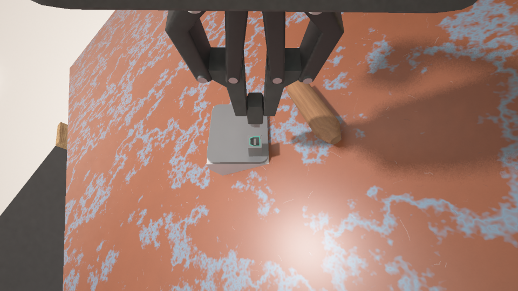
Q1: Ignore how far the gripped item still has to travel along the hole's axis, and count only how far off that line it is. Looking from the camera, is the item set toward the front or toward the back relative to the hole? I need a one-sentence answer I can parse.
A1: It is set toward the back.
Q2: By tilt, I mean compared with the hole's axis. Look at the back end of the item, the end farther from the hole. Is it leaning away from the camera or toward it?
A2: Toward it
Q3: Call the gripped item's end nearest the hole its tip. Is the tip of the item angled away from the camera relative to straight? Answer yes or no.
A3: yes
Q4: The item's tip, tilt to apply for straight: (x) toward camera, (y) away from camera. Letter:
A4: x
